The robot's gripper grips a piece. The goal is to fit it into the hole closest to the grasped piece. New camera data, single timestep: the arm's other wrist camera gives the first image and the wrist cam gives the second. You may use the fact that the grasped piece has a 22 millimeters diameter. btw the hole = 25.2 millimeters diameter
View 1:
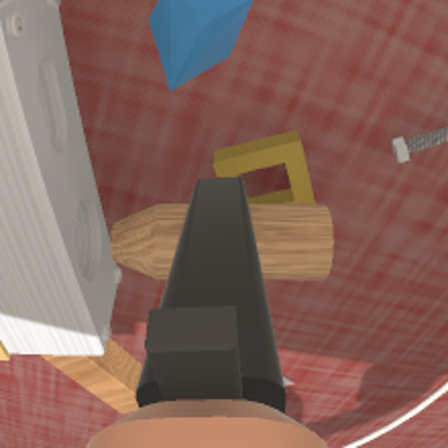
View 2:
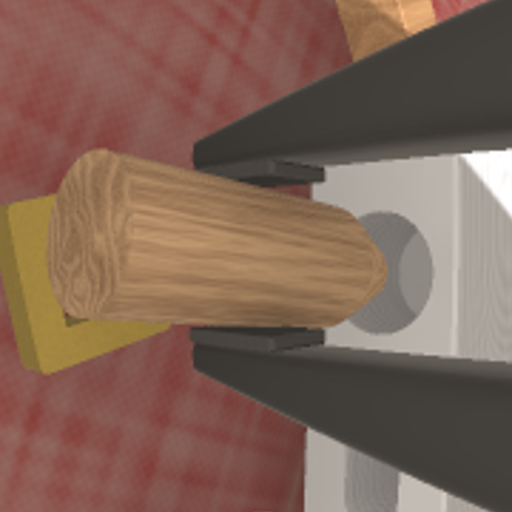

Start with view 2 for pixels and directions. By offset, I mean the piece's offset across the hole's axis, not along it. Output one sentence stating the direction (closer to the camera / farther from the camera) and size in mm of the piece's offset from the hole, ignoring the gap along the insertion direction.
The piece is 1.7 mm closer to the camera.
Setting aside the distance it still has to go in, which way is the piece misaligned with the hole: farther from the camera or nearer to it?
Nearer
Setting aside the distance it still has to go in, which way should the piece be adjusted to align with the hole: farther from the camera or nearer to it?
Farther
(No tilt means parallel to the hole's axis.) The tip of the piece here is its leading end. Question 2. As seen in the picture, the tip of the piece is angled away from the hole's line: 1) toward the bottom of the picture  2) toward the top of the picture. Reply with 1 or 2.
1
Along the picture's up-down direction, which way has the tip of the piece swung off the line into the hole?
Downward
